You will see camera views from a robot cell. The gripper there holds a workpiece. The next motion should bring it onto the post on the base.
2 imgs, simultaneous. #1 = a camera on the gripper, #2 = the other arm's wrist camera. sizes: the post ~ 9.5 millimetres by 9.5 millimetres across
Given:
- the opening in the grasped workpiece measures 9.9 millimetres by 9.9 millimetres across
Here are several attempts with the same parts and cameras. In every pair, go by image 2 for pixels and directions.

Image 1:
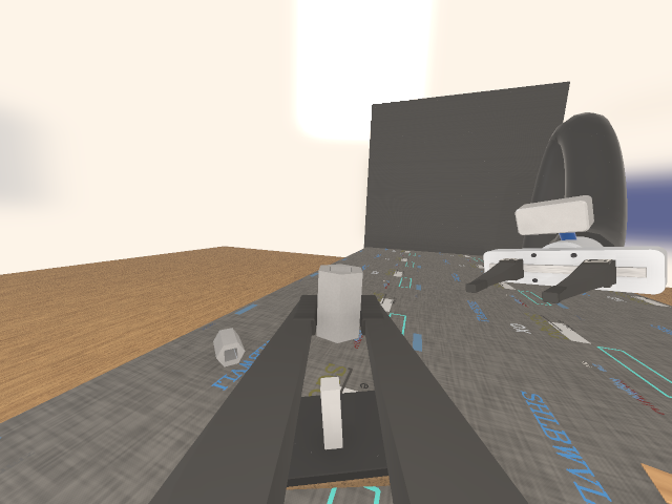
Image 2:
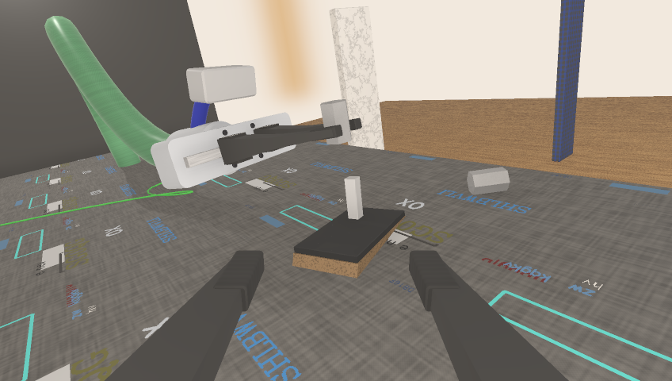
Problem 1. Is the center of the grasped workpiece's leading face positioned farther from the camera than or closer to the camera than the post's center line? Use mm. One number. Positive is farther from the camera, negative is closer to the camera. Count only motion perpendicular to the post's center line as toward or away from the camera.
-2.0
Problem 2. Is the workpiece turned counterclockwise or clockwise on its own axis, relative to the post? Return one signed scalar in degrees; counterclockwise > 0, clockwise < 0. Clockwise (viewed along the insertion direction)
-3.8
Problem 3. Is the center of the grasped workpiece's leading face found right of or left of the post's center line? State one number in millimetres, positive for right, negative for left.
-6.8

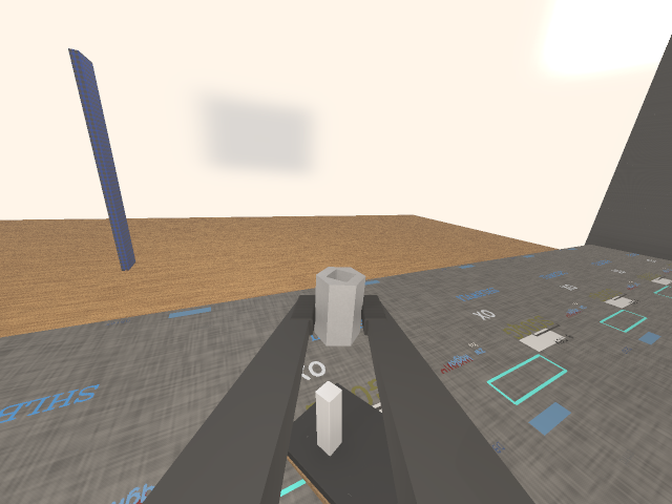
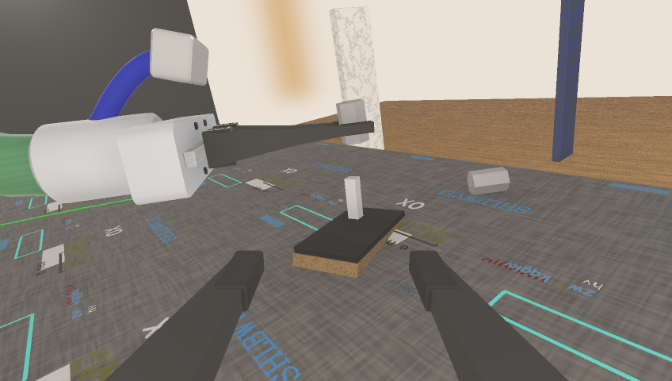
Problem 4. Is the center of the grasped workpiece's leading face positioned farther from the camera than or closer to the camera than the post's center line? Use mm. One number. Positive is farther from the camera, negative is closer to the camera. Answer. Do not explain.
-3.0
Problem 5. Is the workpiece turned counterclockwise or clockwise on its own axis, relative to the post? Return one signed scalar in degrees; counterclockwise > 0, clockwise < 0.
14.3
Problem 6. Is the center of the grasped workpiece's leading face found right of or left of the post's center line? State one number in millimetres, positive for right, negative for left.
5.7

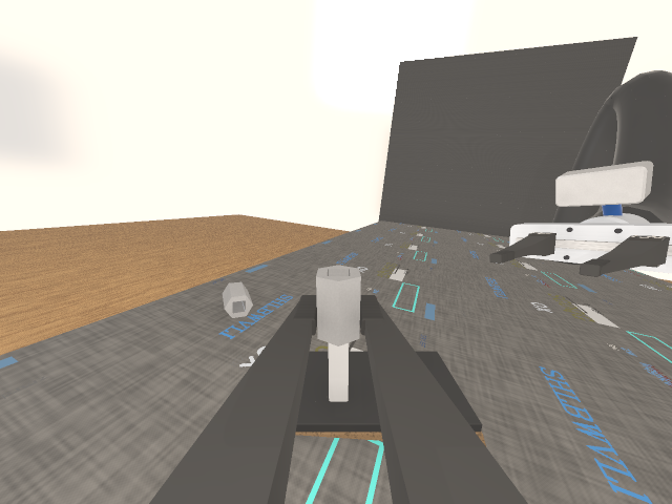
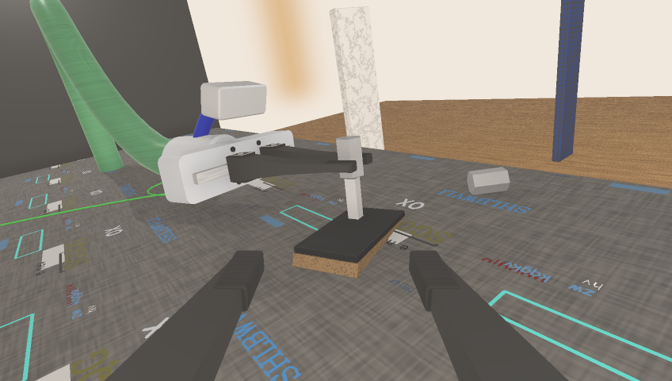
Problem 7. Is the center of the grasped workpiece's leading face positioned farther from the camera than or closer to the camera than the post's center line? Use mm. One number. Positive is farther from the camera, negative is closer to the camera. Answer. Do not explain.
0.0
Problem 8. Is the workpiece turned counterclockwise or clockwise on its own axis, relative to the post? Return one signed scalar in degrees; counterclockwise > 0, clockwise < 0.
0.0
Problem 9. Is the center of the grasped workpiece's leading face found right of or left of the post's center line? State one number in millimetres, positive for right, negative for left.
0.0

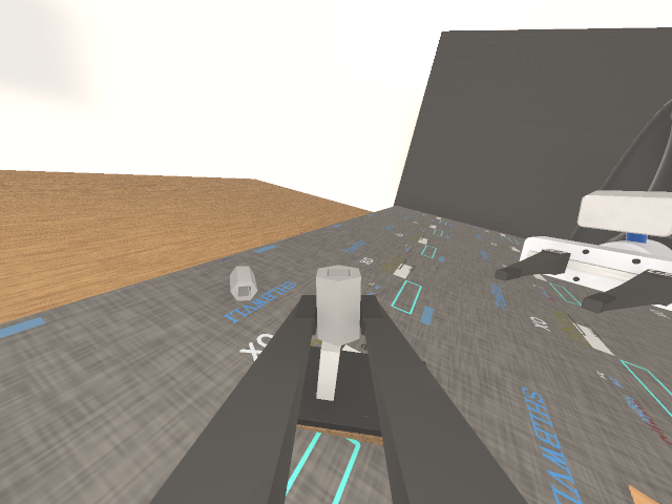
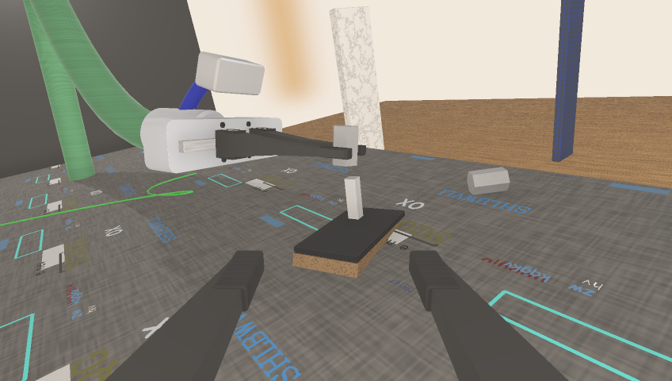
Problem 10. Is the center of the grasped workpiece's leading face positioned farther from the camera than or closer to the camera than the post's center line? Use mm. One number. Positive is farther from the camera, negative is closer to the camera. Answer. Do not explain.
-0.4
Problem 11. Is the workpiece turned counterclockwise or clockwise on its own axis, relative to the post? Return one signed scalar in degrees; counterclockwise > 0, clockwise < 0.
4.0
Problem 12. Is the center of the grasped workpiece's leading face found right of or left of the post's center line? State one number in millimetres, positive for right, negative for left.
-5.0

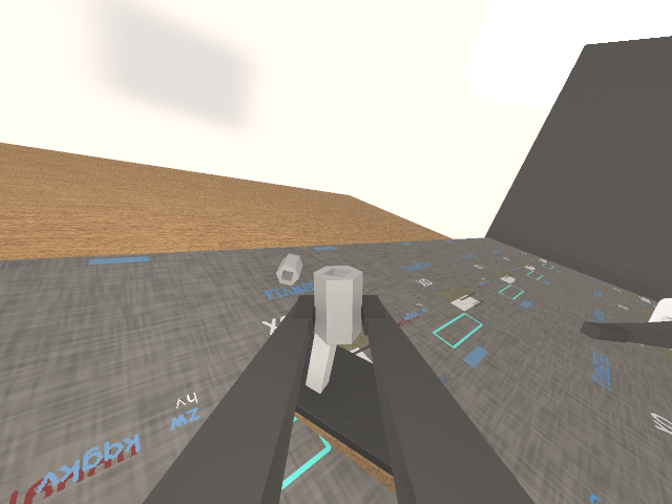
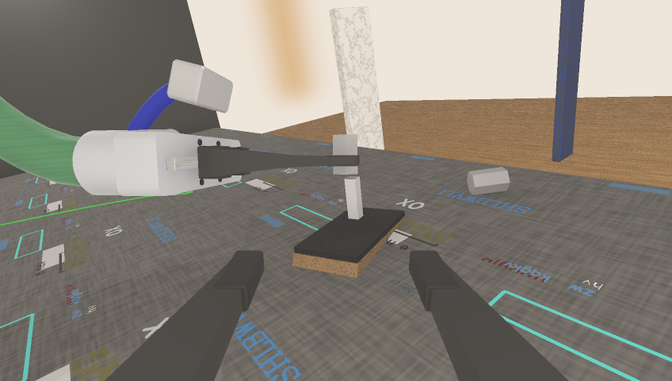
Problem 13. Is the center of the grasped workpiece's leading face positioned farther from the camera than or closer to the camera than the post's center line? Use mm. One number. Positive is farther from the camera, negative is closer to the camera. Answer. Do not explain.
-4.5
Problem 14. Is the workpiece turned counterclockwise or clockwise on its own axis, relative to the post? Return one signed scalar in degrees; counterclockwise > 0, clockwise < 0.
-1.4
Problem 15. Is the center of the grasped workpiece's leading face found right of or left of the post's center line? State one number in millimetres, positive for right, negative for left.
-4.8
